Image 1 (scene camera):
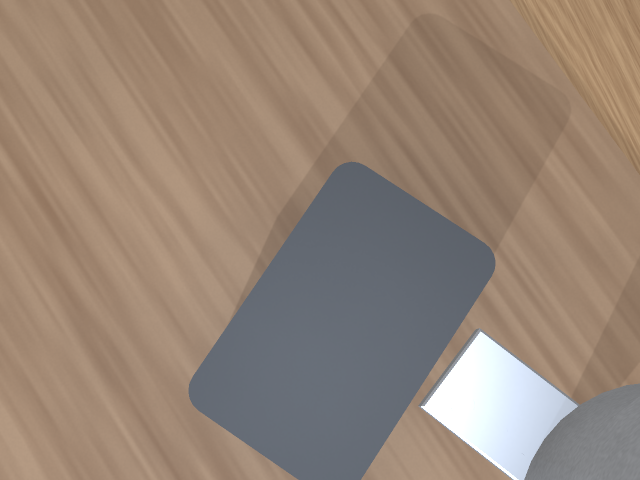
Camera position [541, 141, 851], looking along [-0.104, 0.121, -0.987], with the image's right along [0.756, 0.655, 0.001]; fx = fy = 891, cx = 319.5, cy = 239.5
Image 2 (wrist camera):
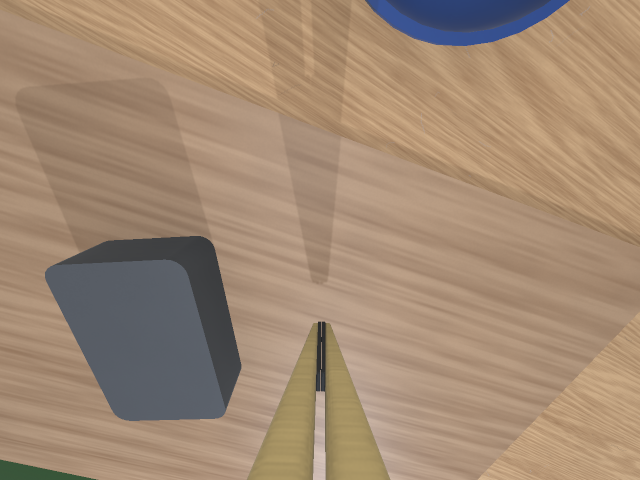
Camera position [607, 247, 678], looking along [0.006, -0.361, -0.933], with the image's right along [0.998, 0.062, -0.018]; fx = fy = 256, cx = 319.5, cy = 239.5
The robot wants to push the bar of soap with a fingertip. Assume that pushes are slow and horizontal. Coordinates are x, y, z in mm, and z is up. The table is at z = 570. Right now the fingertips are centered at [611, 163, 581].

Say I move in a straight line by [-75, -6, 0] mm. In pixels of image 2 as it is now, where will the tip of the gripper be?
[165, 330]

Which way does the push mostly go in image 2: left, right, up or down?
left

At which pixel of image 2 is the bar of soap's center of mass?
[162, 331]

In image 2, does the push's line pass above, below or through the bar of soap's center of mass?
Through it

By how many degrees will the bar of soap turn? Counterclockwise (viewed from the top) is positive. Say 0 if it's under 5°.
0

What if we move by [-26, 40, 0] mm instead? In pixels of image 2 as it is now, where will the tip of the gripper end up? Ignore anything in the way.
[265, 249]

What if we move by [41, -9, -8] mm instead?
[399, 338]

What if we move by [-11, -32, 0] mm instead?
[296, 378]

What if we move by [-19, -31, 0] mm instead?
[280, 375]

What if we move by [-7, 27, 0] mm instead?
[309, 278]
